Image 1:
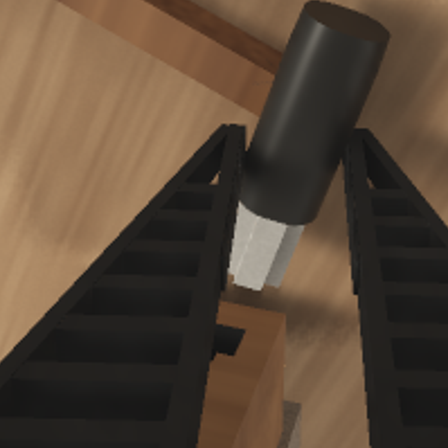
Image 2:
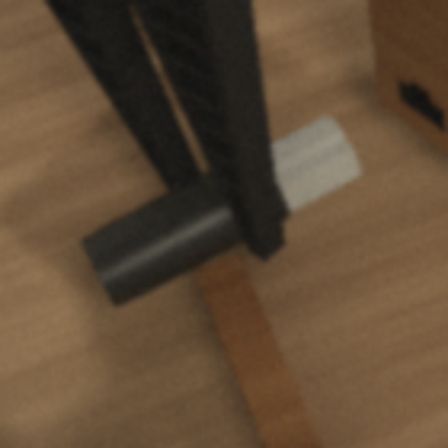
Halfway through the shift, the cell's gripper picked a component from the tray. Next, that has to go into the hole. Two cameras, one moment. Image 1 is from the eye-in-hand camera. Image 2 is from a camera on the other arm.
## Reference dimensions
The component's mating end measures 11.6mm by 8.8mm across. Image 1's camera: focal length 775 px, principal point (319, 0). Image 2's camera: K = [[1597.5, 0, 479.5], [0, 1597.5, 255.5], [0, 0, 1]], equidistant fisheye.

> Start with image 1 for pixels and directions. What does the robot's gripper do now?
Tilt the component's back end 17.1° to the left and 3.0° away from the viewer, pivoting on its tip. Twist it 14.3° clockwise, as seen from its back end. Shift the component 7.1 mm to the left and 0.9 mm toward the viewer. Then slide it straight in.
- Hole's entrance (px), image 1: (209, 336)
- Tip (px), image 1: (249, 267)
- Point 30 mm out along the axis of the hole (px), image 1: (209, 195)
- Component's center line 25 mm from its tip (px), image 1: (294, 154)
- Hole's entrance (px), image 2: (421, 105)
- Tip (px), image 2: (344, 144)
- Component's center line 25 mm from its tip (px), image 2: (223, 207)
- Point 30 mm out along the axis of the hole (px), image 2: (305, 206)
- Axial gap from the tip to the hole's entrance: 14.2 mm
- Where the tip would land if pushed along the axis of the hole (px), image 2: (398, 98)
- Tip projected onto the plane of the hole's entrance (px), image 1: (248, 330)
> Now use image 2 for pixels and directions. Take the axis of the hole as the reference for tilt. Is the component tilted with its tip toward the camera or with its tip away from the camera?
It's tilted 11.4° with its tip toward the camera.
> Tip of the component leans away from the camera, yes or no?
No
